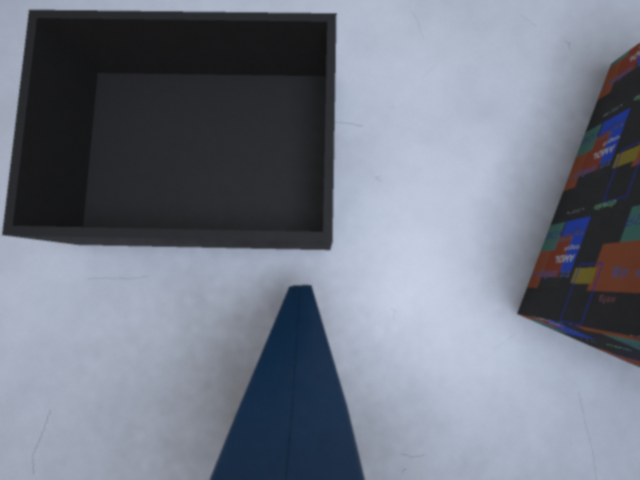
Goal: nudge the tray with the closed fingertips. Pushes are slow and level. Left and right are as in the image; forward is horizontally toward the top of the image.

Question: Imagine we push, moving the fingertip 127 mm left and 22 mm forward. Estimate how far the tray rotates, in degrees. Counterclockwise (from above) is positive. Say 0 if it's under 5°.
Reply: 0

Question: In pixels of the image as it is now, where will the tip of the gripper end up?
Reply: (15, 239)
